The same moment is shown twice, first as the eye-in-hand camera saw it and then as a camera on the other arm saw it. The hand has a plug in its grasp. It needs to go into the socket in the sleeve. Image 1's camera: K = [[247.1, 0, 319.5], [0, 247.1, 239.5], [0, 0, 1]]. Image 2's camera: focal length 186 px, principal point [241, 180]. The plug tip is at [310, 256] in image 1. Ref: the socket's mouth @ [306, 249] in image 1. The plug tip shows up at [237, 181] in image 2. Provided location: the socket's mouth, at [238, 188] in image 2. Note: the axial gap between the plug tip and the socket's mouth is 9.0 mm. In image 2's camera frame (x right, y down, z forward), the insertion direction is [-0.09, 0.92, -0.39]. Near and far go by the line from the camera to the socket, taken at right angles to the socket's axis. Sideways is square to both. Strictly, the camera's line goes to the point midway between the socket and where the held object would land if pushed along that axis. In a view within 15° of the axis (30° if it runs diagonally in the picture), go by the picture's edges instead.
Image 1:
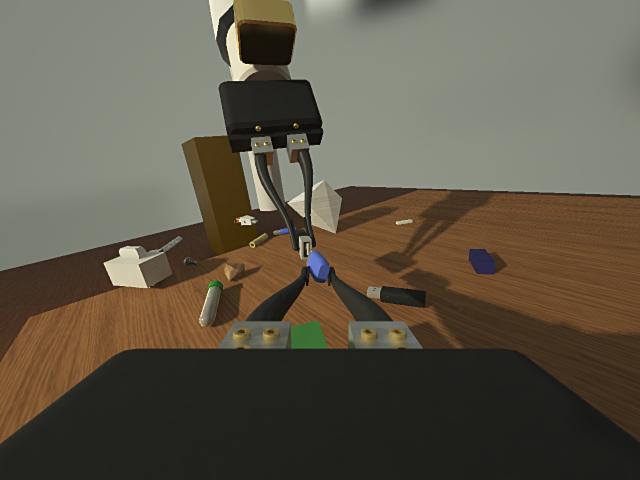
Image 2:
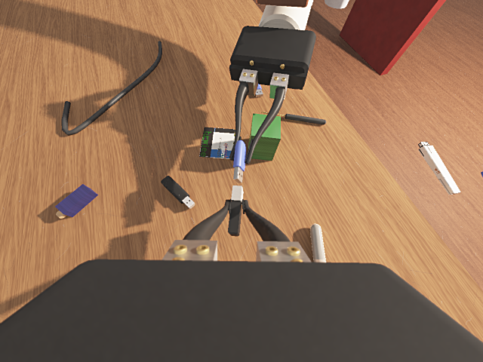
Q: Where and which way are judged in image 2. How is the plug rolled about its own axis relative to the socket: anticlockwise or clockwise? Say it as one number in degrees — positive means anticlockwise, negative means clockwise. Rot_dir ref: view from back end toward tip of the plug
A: -16
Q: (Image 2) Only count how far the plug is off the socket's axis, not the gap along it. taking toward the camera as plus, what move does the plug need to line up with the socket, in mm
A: +3 mm
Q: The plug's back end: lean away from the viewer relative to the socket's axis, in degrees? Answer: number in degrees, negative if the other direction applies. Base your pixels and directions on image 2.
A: -3
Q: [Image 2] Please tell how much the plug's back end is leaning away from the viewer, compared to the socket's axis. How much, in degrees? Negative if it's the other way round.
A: -3
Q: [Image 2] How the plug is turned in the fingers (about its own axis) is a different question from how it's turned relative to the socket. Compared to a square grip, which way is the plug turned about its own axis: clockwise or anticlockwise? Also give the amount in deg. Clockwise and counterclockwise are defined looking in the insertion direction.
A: 14° clockwise
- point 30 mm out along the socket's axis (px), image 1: [314, 262]
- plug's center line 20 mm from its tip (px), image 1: [316, 264]
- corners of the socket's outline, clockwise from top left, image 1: [303, 242], [309, 241], [310, 257], [303, 257]
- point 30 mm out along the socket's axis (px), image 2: [241, 159]
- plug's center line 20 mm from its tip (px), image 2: [239, 161]
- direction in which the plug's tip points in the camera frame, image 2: [-0.08, 0.94, -0.33]
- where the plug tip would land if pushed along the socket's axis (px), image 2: [236, 190]
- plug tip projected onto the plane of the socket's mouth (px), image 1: [308, 253]
